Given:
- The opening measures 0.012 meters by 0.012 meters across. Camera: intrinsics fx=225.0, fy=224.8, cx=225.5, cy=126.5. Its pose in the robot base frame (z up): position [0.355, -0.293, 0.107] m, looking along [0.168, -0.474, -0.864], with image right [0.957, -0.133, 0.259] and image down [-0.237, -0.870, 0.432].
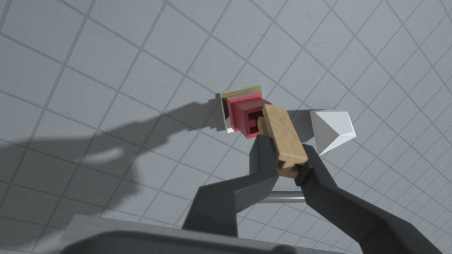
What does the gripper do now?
Swing the grasped peg's rear end 13 degrees right and 15 degrees up in the image, pivoting on its tip. Twist it 23 degrees counterclockwise, as seen from its rear end. Shift the grasped peg 5 mm left and 4 mm down in the image. Then guide it straight in.

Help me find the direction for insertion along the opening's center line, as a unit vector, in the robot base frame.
[0.00, -0.13, -0.99]

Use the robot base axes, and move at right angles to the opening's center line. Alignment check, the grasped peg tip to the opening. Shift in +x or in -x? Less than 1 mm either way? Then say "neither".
-x

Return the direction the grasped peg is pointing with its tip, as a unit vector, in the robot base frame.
[0.27, 0.09, -0.96]
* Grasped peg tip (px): (270, 115)
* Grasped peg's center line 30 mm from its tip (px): (282, 152)
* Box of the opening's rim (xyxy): [248, 109, 270, 133]
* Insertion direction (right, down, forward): [-0.24, -0.31, 0.92]
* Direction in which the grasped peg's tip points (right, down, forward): [0.00, -0.55, 0.83]
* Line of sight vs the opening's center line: 28 degrees
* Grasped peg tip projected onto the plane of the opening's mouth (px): (268, 113)
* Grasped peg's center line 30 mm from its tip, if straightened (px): (302, 135)
